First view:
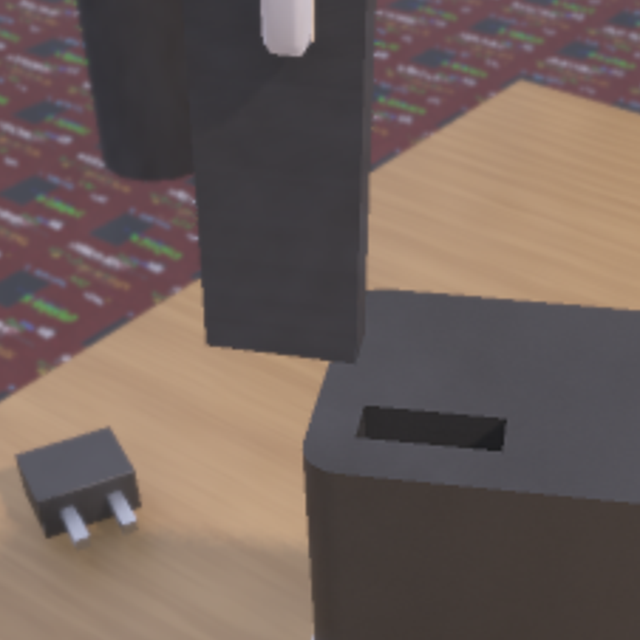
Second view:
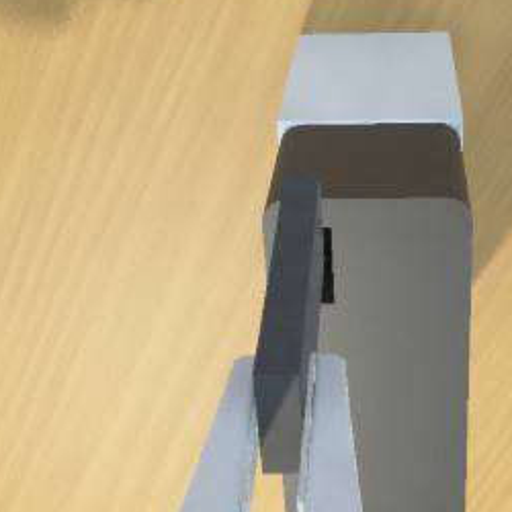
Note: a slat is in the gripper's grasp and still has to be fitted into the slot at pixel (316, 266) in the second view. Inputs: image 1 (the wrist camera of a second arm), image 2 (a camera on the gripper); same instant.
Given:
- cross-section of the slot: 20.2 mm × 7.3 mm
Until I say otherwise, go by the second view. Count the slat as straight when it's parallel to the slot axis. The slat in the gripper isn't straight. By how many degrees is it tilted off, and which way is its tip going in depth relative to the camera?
2.3°, tip toward the camera

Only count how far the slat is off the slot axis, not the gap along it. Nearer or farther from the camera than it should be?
nearer

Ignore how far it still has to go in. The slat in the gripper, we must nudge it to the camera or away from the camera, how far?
Away from the camera, 19.2 mm.

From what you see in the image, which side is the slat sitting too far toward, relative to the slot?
The left
